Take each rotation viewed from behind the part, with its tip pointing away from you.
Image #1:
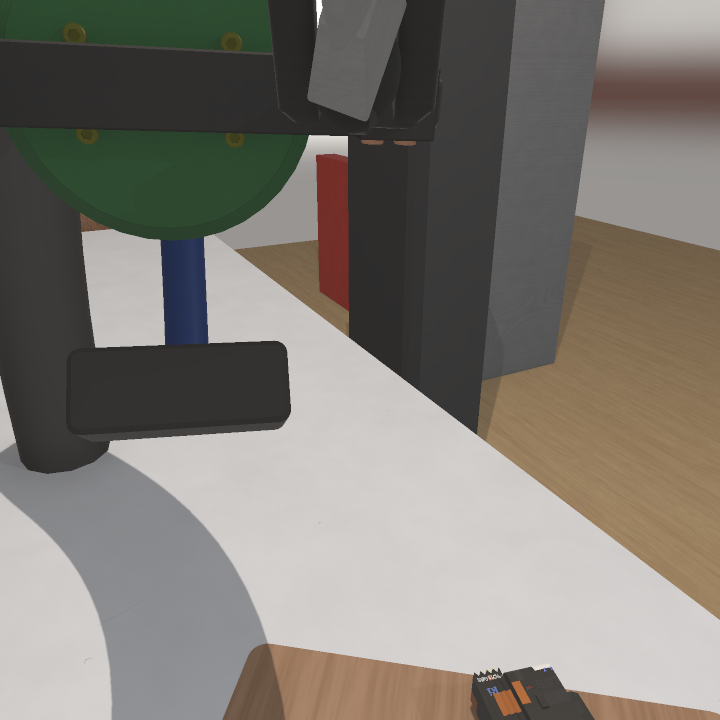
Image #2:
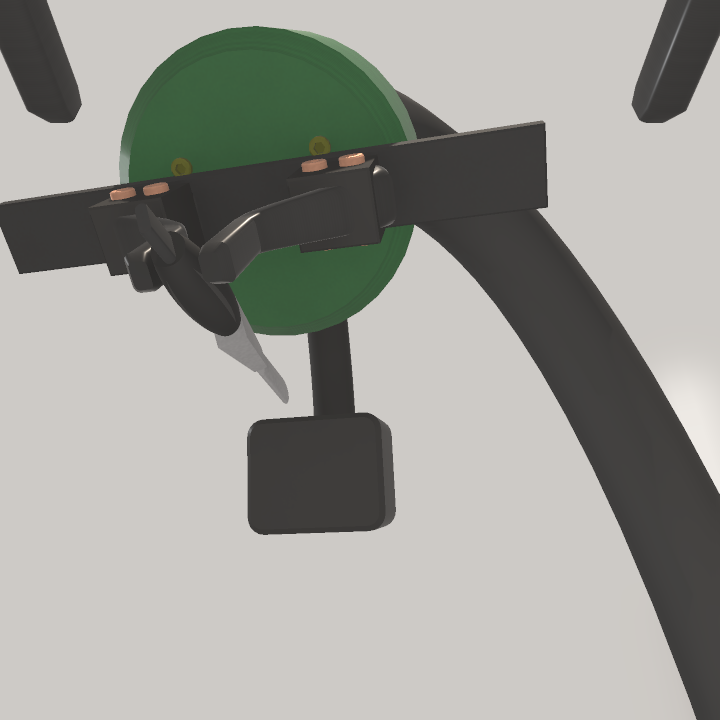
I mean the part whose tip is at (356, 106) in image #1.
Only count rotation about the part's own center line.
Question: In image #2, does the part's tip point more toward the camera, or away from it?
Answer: toward
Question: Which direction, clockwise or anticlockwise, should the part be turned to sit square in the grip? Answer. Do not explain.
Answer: anticlockwise
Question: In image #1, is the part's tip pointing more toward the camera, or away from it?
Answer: away
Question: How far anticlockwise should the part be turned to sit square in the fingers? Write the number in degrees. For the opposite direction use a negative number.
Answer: 19
